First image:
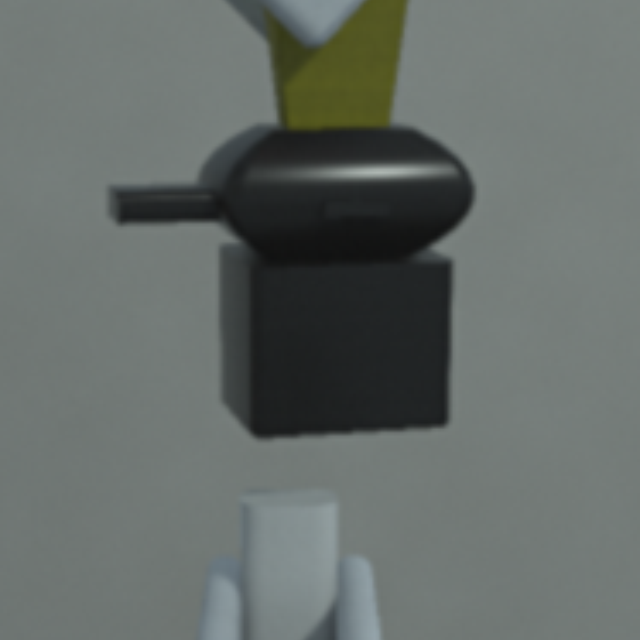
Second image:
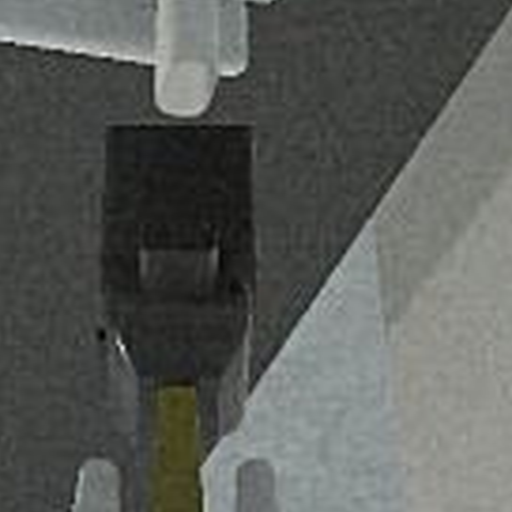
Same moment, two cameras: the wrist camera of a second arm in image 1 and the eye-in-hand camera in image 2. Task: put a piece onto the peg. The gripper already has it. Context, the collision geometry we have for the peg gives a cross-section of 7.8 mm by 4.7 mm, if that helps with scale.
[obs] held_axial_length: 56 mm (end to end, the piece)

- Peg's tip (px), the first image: (288, 497)
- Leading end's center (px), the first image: (331, 414)
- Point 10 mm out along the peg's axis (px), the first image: (288, 376)
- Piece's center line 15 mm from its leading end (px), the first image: (333, 226)
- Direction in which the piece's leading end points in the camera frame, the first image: [0.00, 0.97, 0.24]
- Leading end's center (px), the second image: (179, 176)
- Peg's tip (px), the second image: (187, 89)
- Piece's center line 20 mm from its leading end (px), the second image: (178, 379)
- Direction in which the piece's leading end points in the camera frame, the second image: [0.00, -0.85, 0.53]
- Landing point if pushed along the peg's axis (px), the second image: (180, 112)
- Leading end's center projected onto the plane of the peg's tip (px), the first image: (331, 496)
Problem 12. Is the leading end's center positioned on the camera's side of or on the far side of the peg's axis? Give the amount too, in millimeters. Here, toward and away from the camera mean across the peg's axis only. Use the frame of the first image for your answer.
0.3 mm to the far side
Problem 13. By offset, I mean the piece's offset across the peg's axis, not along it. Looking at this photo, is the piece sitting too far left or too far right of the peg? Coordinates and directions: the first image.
It's sitting too far right.
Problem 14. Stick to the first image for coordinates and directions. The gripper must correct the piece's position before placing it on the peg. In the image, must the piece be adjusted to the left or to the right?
To the left
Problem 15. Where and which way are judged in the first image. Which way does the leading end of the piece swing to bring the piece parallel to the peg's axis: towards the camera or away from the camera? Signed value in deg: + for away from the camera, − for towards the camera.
0
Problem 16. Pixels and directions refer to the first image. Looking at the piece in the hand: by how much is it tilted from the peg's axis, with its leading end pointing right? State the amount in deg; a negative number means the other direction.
0
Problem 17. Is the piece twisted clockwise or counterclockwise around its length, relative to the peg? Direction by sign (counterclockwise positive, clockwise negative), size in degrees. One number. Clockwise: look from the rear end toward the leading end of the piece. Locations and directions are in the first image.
14
